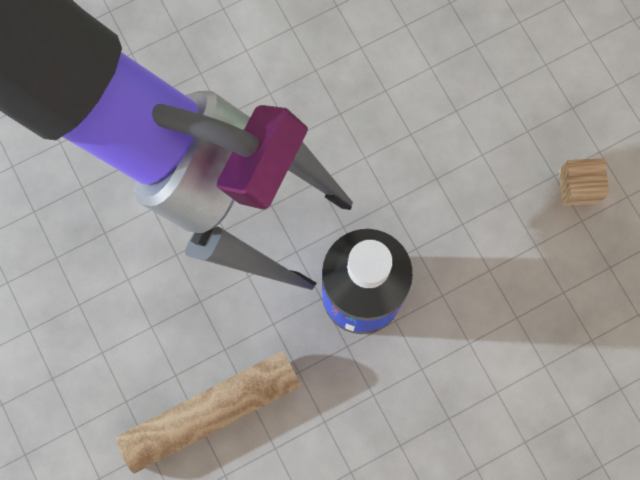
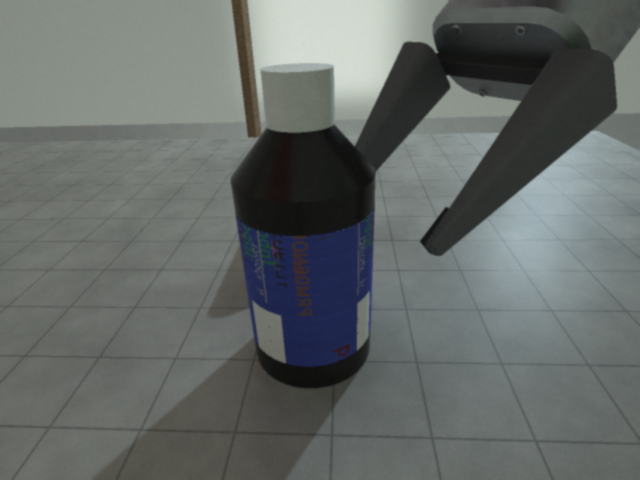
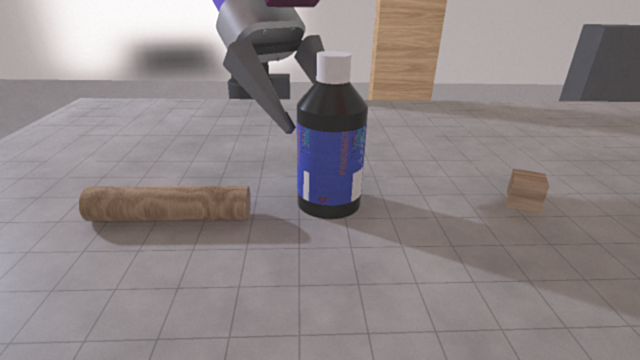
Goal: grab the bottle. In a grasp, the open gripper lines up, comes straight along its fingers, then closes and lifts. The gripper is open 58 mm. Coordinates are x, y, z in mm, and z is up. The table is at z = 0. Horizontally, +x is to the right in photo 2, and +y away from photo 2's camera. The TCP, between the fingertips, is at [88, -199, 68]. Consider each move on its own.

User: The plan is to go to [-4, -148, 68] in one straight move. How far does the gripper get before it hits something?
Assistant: About 22 mm

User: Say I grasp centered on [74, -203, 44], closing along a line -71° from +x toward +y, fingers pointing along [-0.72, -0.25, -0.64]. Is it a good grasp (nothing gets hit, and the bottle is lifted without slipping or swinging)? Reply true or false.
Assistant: false

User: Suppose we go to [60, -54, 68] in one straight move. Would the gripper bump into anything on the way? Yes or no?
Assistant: No
